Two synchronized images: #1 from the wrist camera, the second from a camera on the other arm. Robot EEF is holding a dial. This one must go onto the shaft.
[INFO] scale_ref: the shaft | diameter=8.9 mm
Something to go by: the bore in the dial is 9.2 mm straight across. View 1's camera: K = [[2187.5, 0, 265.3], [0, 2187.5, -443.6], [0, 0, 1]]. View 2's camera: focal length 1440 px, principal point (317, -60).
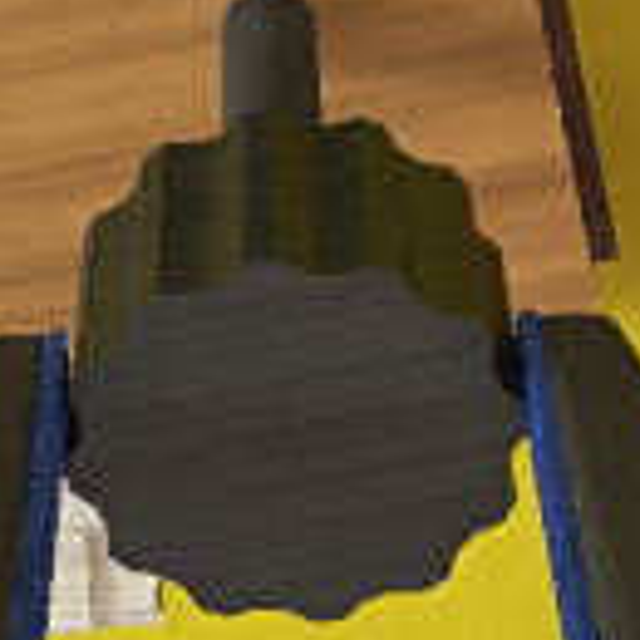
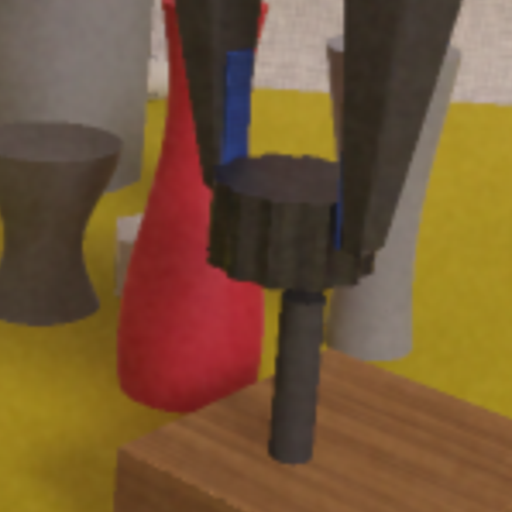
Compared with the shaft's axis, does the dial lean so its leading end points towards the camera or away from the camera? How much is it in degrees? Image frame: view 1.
0.0 degrees
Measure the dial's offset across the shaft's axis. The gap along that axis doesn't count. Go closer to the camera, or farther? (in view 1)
Farther.
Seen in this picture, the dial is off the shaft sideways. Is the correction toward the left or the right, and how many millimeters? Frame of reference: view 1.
Toward the left, 1.1 mm
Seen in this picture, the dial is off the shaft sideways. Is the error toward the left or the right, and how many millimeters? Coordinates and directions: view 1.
Toward the right, 1.1 mm
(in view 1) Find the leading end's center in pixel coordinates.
(290, 287)
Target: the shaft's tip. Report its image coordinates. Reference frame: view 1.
(275, 257)
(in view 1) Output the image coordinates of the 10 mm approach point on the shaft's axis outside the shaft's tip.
(278, 345)
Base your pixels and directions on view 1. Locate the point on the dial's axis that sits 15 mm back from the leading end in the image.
(295, 432)
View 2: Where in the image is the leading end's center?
(289, 260)
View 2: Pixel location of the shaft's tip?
(303, 296)
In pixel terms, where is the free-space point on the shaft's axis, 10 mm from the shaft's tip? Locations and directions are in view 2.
(307, 246)
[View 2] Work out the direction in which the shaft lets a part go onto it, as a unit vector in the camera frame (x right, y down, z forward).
[-0.08, 0.99, 0.13]
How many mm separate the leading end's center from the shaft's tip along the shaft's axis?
7.6 mm
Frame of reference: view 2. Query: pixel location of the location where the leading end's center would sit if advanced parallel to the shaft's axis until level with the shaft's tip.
(286, 297)
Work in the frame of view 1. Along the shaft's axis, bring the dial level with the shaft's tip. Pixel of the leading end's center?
(287, 223)
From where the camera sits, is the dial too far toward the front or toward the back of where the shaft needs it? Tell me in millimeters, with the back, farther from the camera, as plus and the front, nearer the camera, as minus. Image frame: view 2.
-1.5 mm
